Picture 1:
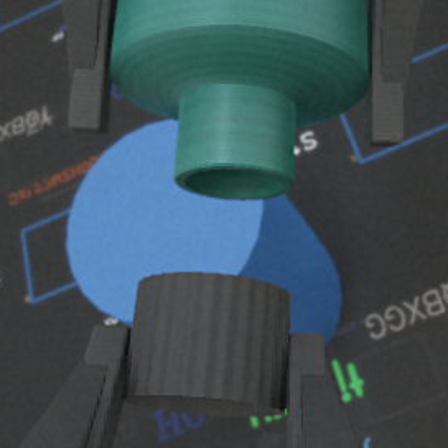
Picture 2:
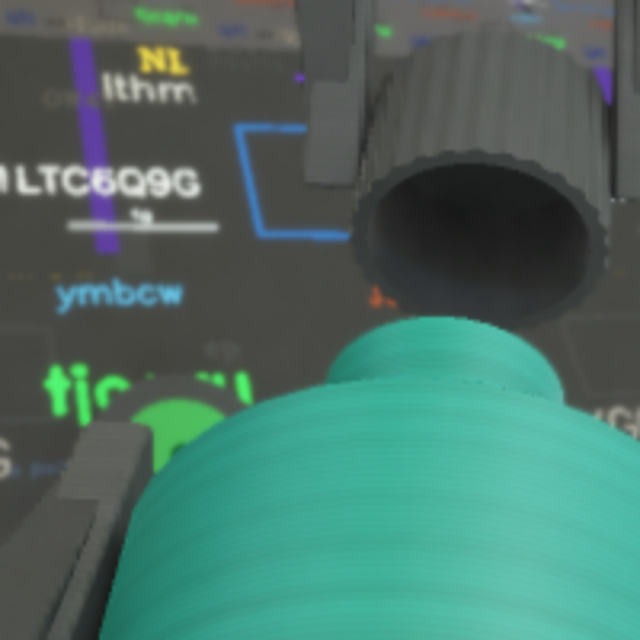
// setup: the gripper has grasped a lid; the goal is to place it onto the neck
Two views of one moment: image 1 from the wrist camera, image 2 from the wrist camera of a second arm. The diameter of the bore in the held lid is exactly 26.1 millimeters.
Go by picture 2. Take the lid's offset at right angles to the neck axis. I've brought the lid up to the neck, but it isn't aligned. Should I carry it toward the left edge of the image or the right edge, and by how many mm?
The left edge, 3 mm
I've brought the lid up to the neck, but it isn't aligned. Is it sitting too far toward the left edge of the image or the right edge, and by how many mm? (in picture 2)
The right edge, 3 mm
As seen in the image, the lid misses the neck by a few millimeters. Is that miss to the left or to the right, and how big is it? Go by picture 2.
To the right, 3 mm
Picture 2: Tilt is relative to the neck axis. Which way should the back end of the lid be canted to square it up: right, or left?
It should be canted left.
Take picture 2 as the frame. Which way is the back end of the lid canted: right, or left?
It's canted right.
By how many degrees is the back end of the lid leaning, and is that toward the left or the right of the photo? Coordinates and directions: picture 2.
2°, toward the right.
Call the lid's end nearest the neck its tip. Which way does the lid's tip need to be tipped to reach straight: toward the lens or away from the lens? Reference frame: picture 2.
Toward the lens, by 3°.
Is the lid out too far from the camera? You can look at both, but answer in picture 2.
No
